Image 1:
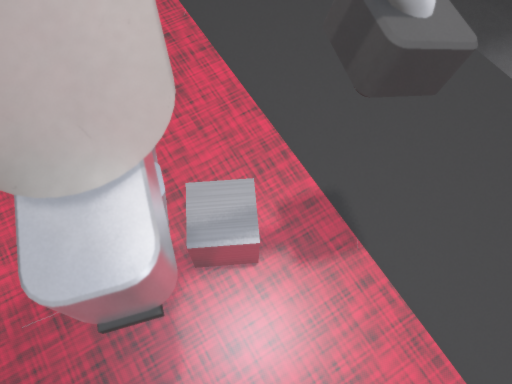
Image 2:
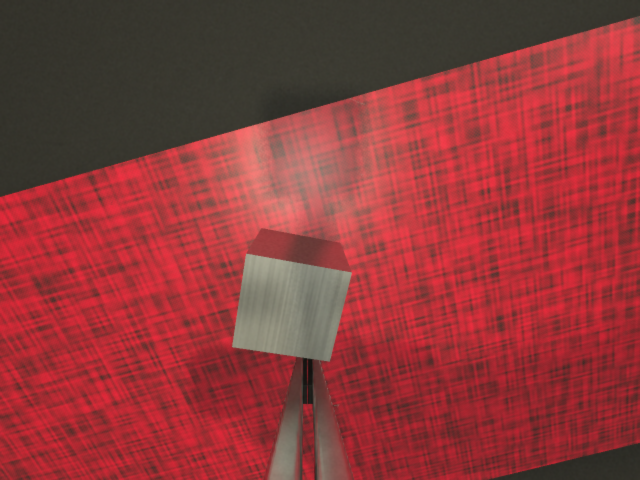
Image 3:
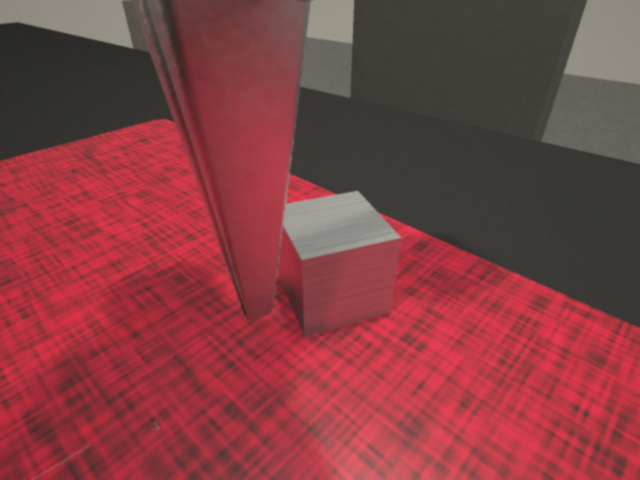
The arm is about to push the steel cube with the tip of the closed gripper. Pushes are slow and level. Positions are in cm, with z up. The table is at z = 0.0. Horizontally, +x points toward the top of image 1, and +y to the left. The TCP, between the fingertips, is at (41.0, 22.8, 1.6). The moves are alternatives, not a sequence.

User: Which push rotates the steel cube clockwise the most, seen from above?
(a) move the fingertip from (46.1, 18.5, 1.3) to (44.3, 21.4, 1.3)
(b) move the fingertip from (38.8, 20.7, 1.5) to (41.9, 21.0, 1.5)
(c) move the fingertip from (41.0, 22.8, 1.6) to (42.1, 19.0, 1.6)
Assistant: (b)

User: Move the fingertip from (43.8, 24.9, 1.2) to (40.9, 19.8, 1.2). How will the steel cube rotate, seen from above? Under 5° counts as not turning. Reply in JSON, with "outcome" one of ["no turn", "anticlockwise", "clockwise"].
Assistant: {"outcome": "anticlockwise"}

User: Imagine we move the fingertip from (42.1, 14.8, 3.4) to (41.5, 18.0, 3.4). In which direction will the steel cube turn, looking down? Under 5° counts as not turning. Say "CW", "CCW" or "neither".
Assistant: CW

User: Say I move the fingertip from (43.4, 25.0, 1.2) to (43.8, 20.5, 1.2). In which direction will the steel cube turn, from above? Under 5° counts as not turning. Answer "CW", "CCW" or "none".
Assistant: CW
